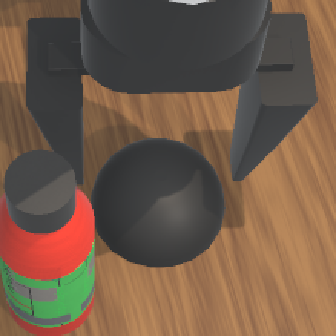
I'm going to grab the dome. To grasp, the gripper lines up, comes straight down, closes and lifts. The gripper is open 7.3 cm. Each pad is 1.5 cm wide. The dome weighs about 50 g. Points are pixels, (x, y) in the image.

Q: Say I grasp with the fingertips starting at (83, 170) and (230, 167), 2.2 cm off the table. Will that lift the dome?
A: No
